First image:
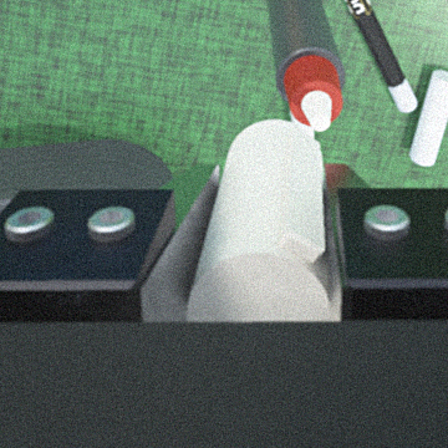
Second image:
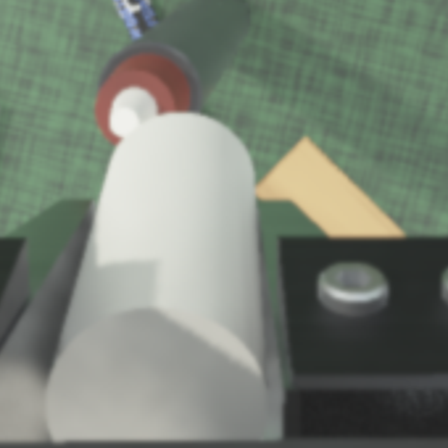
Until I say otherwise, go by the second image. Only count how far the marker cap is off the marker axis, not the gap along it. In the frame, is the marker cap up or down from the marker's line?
It's down from the line in the frame.
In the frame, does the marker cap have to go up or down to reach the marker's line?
It has to go up in the frame.
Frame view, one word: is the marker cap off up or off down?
down
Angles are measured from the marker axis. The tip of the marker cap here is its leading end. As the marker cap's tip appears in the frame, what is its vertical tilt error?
Tip tilted up
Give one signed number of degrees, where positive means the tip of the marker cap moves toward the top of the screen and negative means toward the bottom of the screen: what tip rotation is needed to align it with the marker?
-9
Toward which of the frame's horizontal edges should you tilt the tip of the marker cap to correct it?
Toward the bottom edge
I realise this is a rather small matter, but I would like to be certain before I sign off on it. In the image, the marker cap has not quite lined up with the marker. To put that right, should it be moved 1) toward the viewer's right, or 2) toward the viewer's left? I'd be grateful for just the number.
2
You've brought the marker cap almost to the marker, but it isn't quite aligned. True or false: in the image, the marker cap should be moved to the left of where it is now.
True
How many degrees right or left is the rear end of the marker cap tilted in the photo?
5° right.
